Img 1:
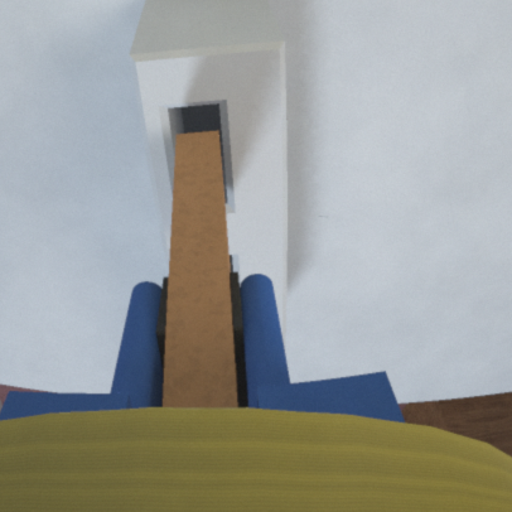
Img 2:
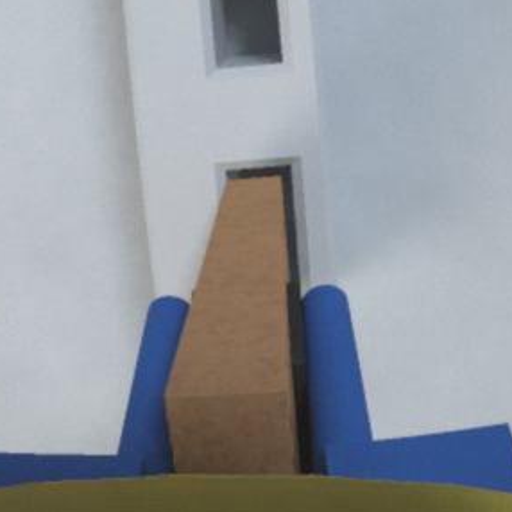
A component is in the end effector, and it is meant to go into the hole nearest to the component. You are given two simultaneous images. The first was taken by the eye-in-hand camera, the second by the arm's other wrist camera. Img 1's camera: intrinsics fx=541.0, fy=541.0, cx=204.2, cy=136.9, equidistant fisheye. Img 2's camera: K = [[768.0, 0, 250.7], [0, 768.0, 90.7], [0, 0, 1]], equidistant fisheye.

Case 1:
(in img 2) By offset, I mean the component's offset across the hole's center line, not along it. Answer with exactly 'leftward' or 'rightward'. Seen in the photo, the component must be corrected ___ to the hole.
rightward
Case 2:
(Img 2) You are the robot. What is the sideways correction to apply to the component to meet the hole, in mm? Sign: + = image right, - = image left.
+0.9 mm
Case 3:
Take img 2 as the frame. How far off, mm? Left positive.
0.9 mm
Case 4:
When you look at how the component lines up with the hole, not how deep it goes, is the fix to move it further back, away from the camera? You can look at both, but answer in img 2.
Yes
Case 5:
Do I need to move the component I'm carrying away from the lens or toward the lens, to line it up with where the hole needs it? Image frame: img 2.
I need to move it away from the lens.
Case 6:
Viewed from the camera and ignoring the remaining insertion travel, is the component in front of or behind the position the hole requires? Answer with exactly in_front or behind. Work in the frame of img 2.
in_front
